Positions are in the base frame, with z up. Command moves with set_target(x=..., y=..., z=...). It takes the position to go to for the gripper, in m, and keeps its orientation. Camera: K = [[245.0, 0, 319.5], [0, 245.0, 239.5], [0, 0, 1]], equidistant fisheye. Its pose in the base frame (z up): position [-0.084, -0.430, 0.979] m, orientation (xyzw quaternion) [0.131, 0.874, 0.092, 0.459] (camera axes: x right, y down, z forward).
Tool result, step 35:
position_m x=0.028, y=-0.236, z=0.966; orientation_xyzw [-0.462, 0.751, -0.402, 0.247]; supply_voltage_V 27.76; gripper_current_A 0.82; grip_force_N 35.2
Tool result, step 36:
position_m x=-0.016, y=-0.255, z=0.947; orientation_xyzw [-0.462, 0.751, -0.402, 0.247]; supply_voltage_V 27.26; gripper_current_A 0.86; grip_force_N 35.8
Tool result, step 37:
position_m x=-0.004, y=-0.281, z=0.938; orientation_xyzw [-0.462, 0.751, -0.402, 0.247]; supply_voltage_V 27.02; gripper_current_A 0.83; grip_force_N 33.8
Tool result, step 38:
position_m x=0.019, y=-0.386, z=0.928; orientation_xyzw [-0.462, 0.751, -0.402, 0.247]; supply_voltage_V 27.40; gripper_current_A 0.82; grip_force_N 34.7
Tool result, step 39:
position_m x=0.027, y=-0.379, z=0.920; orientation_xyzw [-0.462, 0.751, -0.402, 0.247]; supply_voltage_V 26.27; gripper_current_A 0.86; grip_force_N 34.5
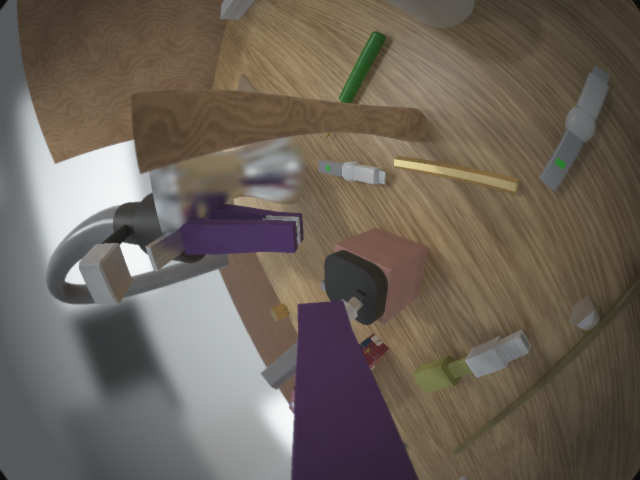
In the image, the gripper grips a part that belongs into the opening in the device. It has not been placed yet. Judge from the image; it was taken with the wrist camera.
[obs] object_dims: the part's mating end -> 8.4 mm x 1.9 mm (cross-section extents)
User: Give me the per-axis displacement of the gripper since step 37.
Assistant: x=0.031, y=-0.098, z=-0.018

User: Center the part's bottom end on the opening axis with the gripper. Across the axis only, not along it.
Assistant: set_target(x=0.027, y=-0.382, z=0.920)
